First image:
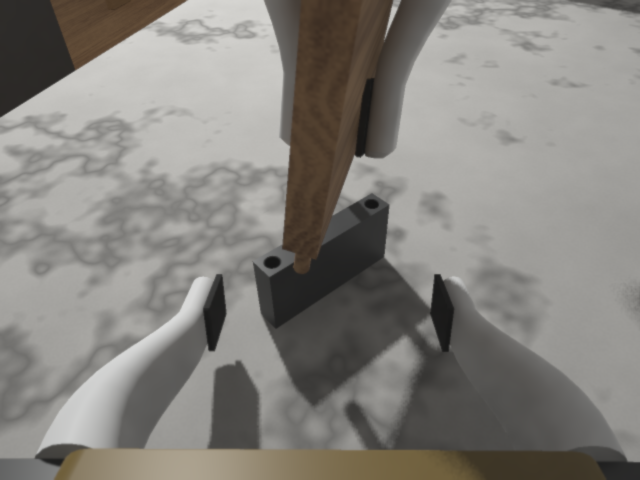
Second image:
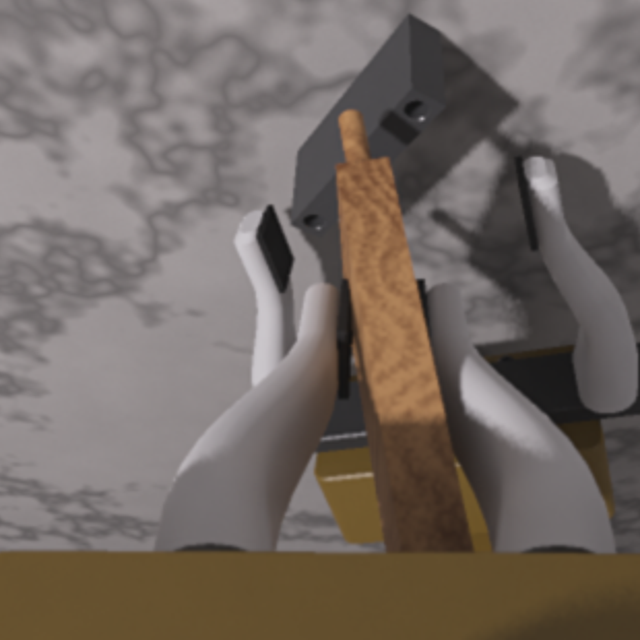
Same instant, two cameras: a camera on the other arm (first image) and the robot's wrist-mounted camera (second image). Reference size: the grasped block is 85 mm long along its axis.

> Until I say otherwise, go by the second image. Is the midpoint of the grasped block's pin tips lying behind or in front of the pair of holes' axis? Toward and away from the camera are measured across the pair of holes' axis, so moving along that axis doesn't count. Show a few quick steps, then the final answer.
The second image: leading end at [352, 178], pair of holes at [361, 170]
The first image: leading end at [321, 216], pair of holes at [325, 231]
Let g be the gap along the axis, d the offset away from the second image's camera, and s the offset to the right in the second image
s ≈ -1.8 mm
In the second image it looks 1.7 mm out along the axis: 0.72 g + 0.69 d + 0.01 s = 1.7
In the first image it looks 4.8 mm out along the axis: 0.74 g - 0.63 d - 0.22 s = 4.8
Solving: g = 4.3 mm, d = -2.0 mm
Final answer: in front

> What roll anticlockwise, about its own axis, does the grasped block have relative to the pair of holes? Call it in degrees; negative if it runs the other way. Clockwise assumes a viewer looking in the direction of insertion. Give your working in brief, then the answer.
Across its leading end, its midline runs from [342, 180] to [363, 177]
Matched to the pair of holes, that would run from [343, 176] to [361, 180]
So it's rolled about 34° anticlockwise
Final answer: 34

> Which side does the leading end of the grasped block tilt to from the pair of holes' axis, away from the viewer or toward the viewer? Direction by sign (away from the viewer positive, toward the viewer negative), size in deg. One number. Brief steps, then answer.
If it were straight, the grasped block would be seen about 47° from end-on
It's seen about 55° from end-on
Its back end leans 55 - 47 = 8° away from the viewer, so its leading end points toward the viewer
Final answer: -8

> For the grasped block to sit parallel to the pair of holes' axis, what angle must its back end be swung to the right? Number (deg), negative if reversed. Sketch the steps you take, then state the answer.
Leading end at [352, 178]
50 mm back along its center line: [393, 402]
If it were straight, that would be at [345, 389]
The difference has a component of 49.2 px to the right
At about 5.65 px/mm, that's 49.2 / 5.65 = 8.7 mm
Its back end leans asin(8.7 / 50) = 10° that way, so its leading end points to the left
Final answer: -10

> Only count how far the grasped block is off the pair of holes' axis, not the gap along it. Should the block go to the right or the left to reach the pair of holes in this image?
The right

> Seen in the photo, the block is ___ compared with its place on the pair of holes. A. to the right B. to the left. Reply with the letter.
B
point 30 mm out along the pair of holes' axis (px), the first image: [324, 151]
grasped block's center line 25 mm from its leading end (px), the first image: [331, 159]
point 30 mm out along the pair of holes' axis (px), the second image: [358, 282]
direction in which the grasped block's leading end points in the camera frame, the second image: [-0.16, -0.84, 0.52]
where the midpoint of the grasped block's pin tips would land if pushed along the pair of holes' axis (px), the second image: [353, 164]
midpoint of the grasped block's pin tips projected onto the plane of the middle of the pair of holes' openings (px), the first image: [321, 226]
